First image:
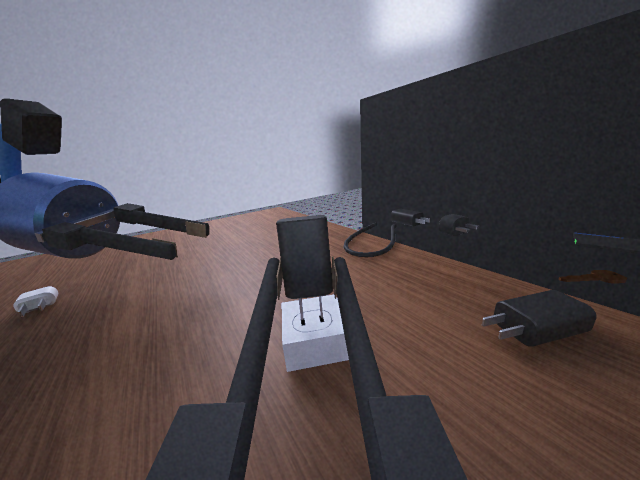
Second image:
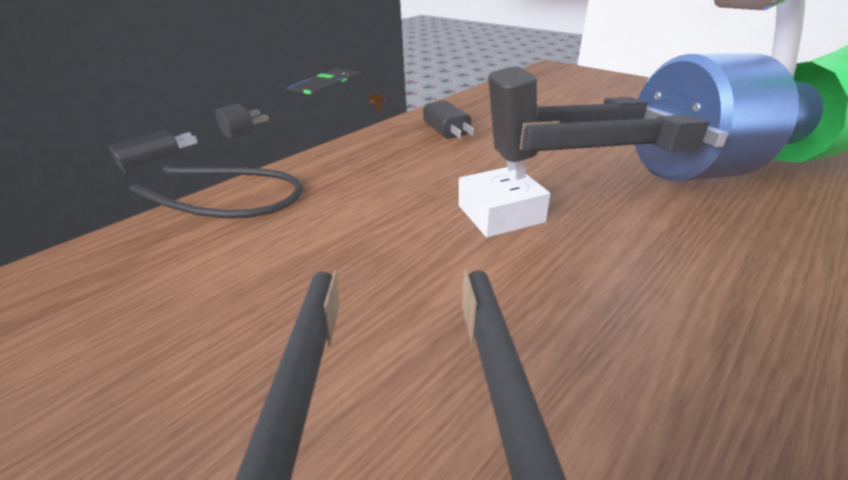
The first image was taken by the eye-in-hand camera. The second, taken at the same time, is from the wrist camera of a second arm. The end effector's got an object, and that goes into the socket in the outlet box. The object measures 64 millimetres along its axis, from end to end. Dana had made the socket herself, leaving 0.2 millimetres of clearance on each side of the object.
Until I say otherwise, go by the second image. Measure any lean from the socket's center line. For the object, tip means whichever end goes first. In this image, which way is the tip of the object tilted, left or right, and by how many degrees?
Right, 8 degrees
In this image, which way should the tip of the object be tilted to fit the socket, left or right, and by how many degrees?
Left, 8 degrees
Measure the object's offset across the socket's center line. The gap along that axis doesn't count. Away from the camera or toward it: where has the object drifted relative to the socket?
Away from it
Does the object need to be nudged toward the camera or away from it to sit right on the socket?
Toward it
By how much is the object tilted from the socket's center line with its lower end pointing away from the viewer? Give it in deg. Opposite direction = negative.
4
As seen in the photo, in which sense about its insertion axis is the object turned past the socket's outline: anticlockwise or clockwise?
clockwise
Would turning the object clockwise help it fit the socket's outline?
No.
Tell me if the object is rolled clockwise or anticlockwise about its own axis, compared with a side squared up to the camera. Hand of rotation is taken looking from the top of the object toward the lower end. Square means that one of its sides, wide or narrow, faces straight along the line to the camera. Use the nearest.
anticlockwise
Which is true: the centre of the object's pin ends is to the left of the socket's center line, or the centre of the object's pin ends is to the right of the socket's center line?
right
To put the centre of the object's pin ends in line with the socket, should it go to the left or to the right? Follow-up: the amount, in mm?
left, 3.7 mm
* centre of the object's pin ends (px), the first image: (312, 316)
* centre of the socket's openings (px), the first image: (312, 320)
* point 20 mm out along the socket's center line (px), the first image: (309, 294)
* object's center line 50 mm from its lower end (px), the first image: (304, 241)
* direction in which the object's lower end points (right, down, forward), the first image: [0.09, 0.98, 0.19]
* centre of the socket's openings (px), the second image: (509, 184)
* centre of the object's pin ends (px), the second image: (516, 174)
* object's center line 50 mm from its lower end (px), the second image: (512, 100)
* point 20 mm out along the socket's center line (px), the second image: (512, 156)
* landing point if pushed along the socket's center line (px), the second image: (515, 183)
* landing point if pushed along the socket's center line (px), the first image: (312, 324)
